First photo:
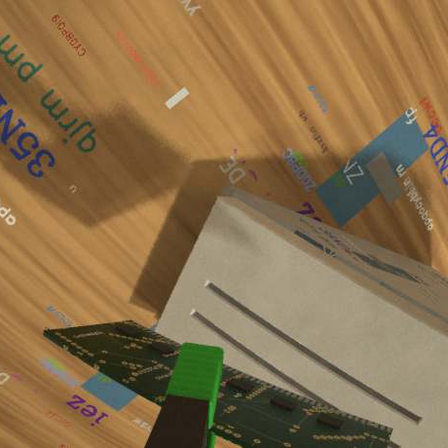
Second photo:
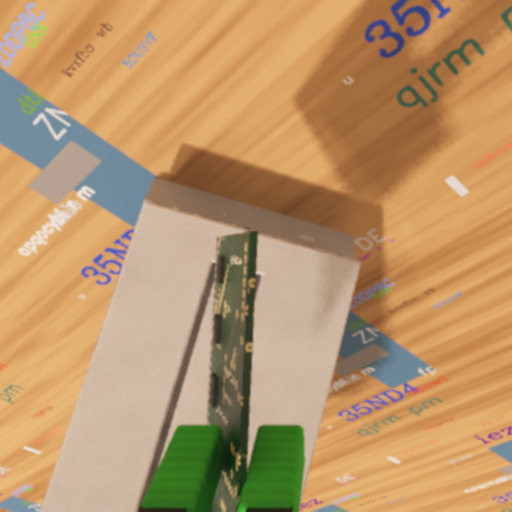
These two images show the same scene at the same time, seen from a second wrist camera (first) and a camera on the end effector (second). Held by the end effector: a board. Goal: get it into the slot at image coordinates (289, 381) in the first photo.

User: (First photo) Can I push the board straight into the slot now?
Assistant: Not yet. Tilt the board's back end 2° left and 5° toward the bottom of the picture, pivoting on its leading end. Twist it 14° clockwise, as seen from its back end. Move the board 2.5 mm right and 11.5 mm toward the bottom of the picture. Then guide it straight in.
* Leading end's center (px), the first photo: [248, 376]
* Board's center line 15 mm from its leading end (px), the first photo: [227, 387]
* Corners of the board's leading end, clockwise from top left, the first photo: [136, 322], [385, 425], [383, 430], [135, 326]
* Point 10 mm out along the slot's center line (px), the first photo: [279, 390]
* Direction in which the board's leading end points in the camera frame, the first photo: [0.30, 0.16, 0.94]
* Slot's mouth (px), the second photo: [169, 418]
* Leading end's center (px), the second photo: [209, 425]
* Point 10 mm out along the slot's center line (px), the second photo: [168, 427]
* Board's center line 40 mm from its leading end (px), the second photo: [239, 487]
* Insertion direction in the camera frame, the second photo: [-0.29, 0.12, 0.95]
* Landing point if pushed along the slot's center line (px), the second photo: [206, 397]
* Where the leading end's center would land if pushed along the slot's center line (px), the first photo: [283, 352]
